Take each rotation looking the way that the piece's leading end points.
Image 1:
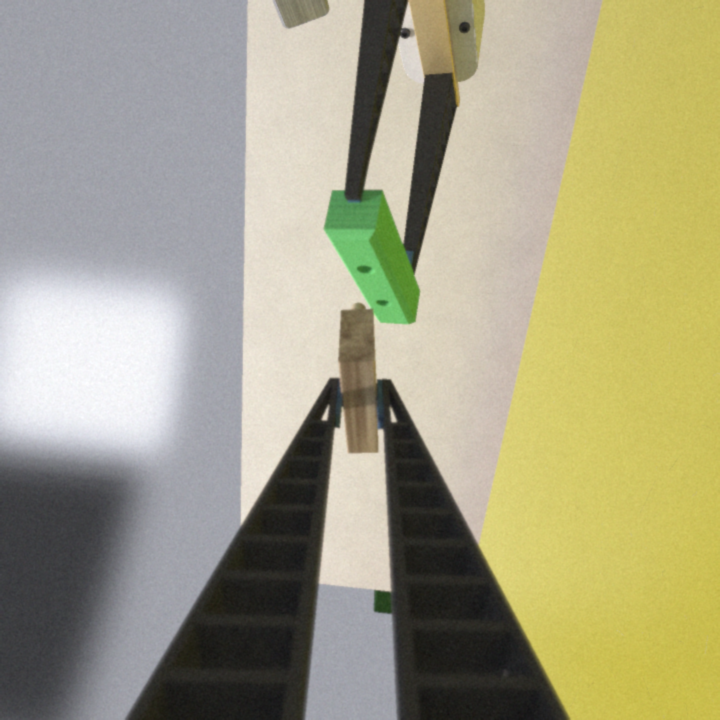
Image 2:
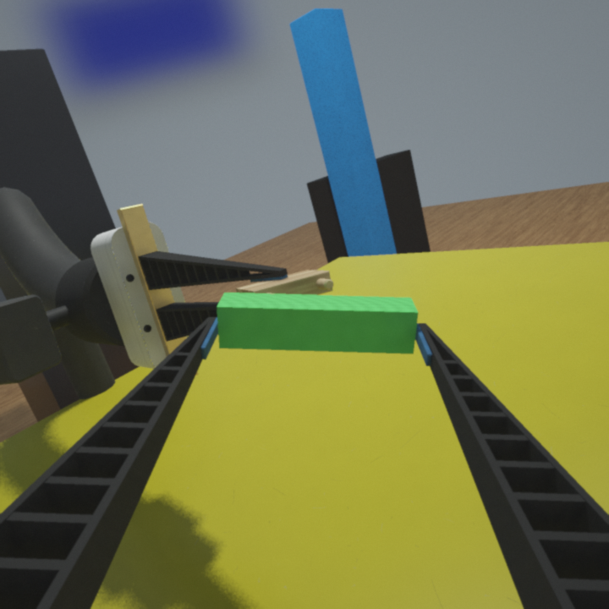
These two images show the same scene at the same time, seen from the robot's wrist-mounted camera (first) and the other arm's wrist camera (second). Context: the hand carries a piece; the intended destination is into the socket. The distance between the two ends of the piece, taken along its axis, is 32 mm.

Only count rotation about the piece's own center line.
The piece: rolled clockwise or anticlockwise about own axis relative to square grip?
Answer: Anticlockwise
